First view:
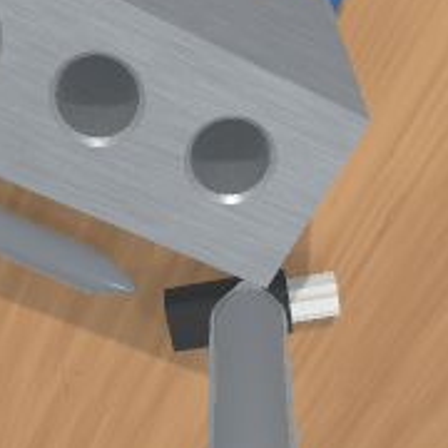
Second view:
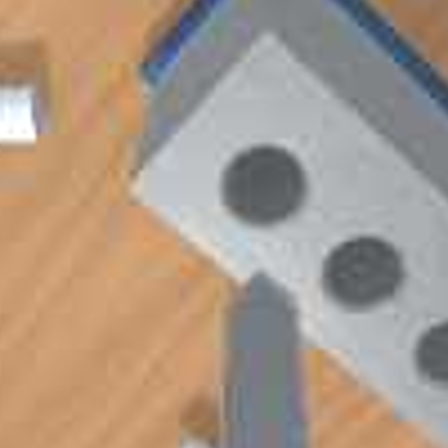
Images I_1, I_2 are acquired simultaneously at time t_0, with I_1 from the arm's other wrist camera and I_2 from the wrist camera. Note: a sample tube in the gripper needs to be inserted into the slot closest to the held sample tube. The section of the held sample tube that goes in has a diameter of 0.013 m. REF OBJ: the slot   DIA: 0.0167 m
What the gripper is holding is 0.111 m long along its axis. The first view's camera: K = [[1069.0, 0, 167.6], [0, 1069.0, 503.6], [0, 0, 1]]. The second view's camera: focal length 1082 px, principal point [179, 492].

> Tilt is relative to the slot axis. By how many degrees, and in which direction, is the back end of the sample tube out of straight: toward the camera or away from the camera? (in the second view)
3°, away from the camera
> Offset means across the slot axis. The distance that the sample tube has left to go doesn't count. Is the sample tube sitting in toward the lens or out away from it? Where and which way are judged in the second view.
in
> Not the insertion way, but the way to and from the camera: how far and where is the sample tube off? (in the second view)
2.4 mm too close to the camera
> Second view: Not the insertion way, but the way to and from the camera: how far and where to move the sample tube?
2.4 mm farther from the camera
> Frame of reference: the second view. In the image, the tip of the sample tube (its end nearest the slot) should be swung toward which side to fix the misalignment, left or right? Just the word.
right
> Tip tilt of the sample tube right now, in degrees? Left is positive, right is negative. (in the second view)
+2°
